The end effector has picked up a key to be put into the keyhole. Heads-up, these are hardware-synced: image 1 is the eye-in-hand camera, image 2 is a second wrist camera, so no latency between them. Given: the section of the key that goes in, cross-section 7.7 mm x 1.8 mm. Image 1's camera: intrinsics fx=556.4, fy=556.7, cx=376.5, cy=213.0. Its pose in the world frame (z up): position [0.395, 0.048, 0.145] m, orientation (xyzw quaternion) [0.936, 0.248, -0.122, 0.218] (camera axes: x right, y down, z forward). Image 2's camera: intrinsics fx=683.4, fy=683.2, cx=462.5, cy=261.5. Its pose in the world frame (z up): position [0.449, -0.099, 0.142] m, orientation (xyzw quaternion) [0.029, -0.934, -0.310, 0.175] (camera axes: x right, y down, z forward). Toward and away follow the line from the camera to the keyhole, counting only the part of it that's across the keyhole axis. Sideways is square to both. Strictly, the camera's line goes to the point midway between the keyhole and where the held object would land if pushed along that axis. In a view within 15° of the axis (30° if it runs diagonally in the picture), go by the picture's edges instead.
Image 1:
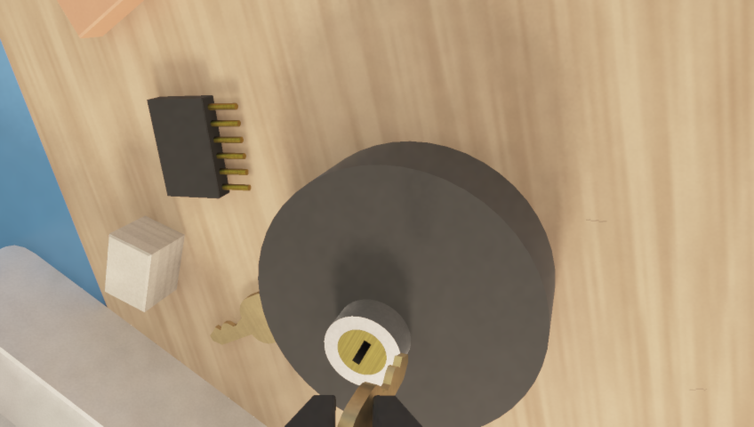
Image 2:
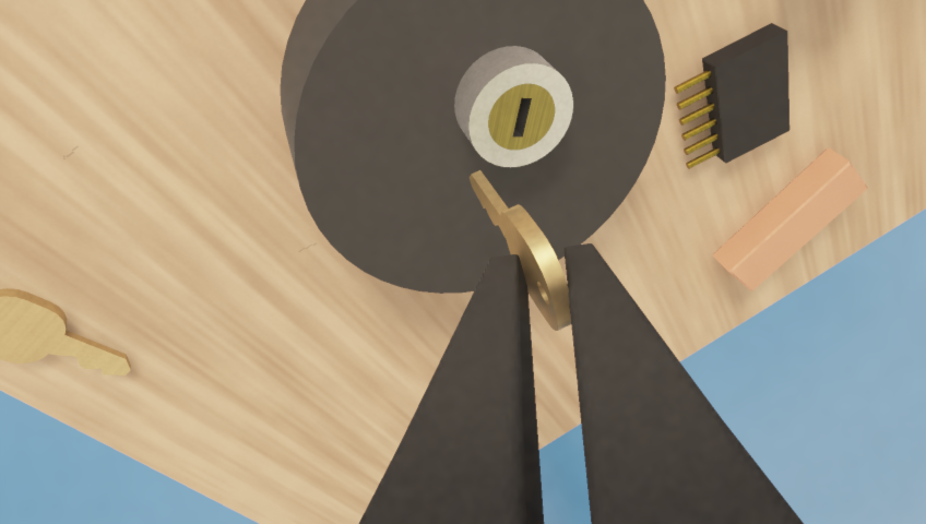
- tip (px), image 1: (404, 357)
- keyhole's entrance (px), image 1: (361, 352)
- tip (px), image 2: (475, 180)
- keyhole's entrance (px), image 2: (521, 117)
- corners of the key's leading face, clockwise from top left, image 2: (469, 177), (478, 173), (480, 183), (472, 187)
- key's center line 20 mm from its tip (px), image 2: (517, 240)
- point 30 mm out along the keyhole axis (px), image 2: (593, 200)
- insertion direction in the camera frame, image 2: [-0.31, -0.59, 0.75]
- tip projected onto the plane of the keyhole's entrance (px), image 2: (466, 166)
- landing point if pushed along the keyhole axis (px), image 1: (410, 345)
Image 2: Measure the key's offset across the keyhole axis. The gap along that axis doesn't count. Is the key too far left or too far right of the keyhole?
left
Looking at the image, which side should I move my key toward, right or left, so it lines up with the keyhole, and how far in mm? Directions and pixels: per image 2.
Right, 14.0 mm
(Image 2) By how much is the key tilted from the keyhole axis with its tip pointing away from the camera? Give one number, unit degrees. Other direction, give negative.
-1
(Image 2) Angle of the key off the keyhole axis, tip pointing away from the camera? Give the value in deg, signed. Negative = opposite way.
-1
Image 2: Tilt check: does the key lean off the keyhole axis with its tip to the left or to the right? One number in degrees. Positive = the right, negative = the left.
-1
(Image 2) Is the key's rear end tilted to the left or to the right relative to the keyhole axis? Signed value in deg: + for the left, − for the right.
-1
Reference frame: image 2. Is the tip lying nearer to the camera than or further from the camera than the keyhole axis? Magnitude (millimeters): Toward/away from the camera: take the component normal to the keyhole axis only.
1.1 mm further
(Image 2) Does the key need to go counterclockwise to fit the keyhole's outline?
No
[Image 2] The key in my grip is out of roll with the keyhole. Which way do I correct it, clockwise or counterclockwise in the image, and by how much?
Clockwise, by 26°.
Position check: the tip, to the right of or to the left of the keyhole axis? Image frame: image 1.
right
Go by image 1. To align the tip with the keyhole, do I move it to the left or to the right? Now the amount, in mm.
9.7 mm left
